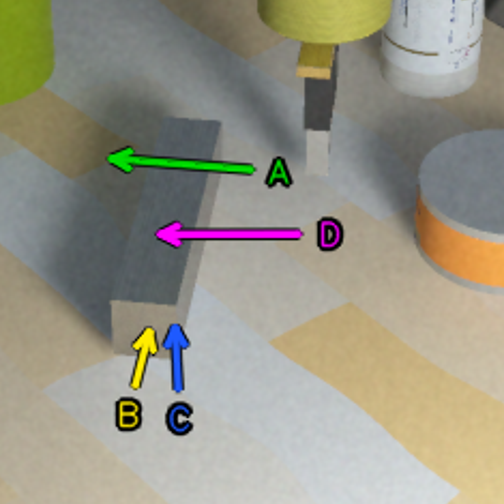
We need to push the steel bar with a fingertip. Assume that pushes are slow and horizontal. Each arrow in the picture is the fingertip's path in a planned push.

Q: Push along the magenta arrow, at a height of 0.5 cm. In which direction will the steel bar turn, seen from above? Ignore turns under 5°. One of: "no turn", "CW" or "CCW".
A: CCW

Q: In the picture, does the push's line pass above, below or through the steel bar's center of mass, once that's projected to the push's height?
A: Above it

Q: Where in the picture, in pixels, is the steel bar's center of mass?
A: [170, 231]

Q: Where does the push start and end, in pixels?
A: From [298, 233] to [160, 234]
